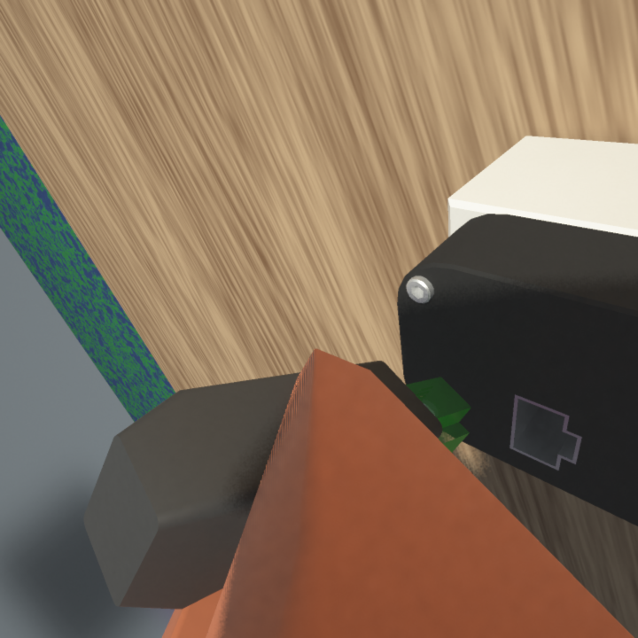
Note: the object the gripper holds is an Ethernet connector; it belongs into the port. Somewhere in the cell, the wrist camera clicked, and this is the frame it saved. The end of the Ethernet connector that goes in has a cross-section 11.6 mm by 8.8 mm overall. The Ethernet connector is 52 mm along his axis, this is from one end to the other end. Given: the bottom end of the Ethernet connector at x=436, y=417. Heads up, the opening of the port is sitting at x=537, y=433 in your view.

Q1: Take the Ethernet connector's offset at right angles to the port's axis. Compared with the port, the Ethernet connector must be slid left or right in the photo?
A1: Right

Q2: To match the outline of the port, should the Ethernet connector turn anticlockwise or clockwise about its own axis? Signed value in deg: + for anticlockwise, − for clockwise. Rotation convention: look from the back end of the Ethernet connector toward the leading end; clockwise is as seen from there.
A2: 21

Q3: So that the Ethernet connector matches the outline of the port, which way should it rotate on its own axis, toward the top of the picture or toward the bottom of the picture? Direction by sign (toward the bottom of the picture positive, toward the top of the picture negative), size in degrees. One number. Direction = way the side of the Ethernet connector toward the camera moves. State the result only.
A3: -21

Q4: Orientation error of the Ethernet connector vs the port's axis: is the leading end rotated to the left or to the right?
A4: right

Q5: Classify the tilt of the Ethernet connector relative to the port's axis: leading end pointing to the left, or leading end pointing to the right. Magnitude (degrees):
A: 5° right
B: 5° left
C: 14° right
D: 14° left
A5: C

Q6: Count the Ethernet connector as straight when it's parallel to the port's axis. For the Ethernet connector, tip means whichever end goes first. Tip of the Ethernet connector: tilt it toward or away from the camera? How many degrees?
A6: Toward, 28°
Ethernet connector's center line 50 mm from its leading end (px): x=137, y=514
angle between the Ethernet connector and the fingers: 51°
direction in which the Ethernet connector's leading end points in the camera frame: [0.69, -0.03, 0.72]
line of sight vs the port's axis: 51°
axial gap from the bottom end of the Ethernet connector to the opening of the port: 9.1 mm
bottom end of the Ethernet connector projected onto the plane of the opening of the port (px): x=463, y=382
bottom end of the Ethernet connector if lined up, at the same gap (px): x=512, y=473
